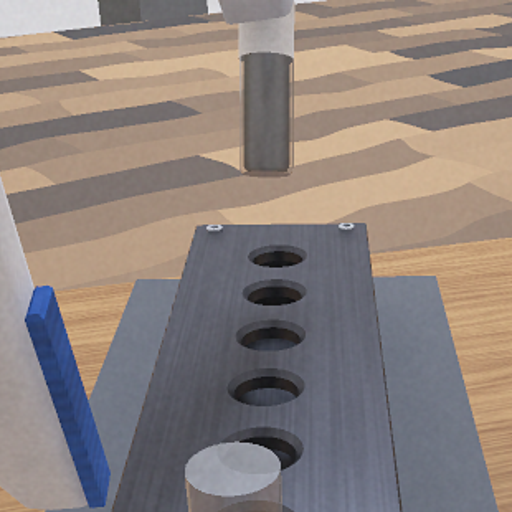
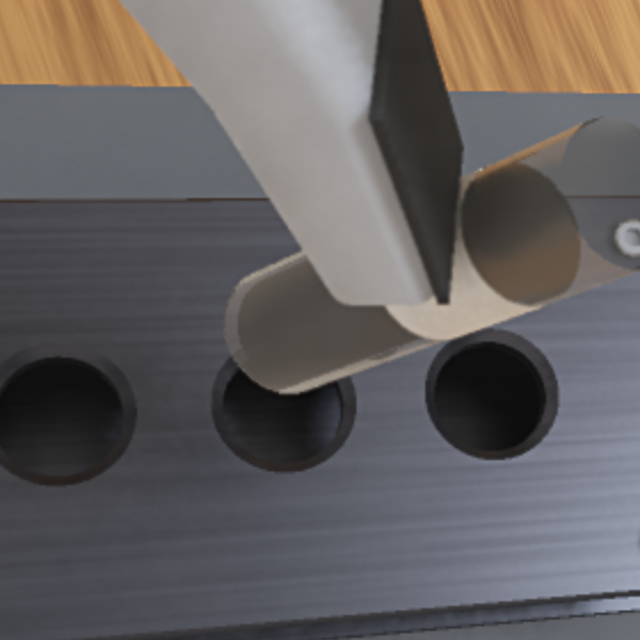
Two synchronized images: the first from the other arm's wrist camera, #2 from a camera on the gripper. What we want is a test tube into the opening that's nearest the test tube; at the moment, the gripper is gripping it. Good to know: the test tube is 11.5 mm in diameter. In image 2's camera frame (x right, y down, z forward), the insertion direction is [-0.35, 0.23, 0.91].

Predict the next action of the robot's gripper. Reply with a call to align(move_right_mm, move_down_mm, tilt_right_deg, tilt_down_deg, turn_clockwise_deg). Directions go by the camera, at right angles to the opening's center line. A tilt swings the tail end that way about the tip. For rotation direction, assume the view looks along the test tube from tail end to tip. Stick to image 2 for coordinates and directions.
align(3.5, 0.0, -25, 2, 0)
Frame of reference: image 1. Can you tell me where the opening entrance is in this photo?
[274, 292]
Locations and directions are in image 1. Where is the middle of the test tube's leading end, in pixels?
[266, 174]
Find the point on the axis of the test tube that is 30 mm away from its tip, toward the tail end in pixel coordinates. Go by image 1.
[266, 28]
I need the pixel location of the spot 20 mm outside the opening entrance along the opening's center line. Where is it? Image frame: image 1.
[271, 208]
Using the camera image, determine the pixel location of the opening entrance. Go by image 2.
[284, 403]
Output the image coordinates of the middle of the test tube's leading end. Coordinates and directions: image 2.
[277, 333]
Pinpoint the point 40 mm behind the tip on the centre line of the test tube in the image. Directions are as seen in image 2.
[557, 219]
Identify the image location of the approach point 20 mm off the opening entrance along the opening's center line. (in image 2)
[306, 359]
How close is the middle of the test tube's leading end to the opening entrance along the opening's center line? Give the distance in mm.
28.8 mm
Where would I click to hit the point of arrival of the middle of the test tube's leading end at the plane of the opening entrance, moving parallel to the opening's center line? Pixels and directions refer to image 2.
[250, 400]
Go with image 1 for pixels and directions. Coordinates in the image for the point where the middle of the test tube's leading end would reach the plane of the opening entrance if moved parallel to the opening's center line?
[271, 298]
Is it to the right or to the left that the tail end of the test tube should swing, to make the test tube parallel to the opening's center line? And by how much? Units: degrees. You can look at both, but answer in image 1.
left, 3°
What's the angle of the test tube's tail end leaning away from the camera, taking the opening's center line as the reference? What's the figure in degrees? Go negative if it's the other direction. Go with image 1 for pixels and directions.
25
